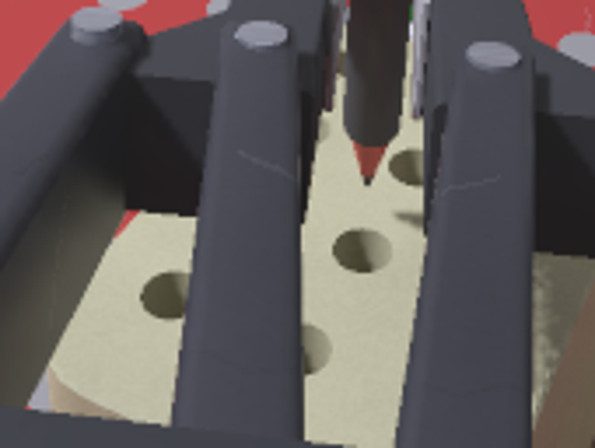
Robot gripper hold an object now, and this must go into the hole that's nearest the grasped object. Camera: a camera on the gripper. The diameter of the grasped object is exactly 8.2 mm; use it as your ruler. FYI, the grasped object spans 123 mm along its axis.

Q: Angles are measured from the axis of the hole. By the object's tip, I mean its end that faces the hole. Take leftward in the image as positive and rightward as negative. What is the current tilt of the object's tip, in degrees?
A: 2°

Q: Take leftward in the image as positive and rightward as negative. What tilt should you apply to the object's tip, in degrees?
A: -2°

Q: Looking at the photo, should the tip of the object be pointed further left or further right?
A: It should be pointed further right.

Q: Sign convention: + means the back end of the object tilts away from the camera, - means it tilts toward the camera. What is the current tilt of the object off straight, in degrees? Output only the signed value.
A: -18

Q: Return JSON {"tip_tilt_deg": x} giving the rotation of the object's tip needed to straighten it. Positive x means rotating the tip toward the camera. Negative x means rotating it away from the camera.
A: {"tip_tilt_deg": 18}

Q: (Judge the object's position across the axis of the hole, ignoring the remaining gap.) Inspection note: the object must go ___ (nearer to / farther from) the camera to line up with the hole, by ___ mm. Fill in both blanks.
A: Nearer to, 7 mm

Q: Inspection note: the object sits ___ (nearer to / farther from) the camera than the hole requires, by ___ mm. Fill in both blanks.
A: Farther from, 7 mm
